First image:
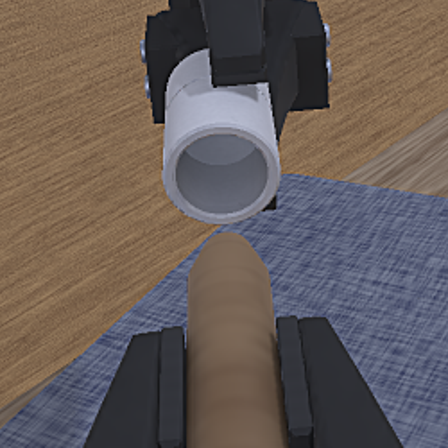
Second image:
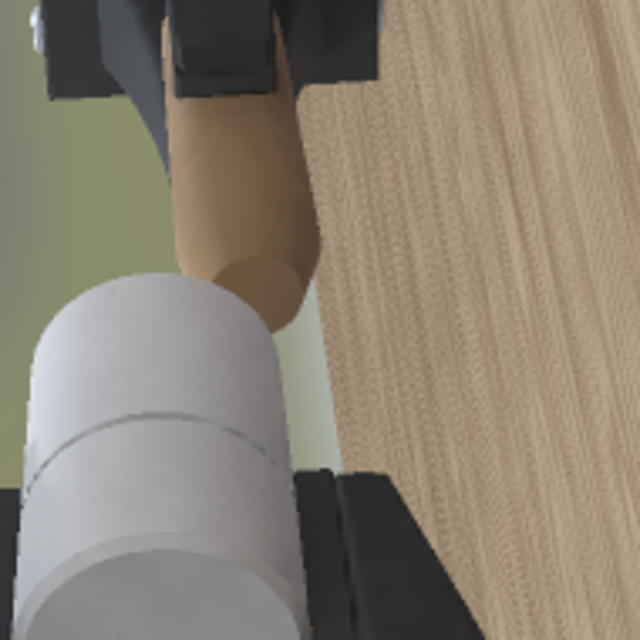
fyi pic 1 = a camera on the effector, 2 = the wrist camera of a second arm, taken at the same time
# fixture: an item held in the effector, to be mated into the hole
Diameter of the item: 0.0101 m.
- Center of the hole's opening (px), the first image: (221, 176)
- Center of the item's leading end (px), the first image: (227, 253)
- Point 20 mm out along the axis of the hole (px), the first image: (226, 270)
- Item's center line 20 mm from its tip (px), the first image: (232, 361)
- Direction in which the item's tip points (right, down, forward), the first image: [-0.04, -0.38, 0.93]
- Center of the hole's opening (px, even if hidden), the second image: (156, 373)
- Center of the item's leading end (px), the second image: (255, 296)
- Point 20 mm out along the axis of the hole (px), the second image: (152, 204)
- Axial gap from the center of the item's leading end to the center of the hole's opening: 7.5 mm
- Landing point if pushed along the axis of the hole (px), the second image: (262, 365)
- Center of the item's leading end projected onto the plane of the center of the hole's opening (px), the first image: (225, 219)

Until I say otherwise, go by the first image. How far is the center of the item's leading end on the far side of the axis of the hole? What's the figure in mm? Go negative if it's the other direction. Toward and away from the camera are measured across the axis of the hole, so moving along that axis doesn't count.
6.7

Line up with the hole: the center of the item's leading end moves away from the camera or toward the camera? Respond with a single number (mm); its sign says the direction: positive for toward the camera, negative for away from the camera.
6.7
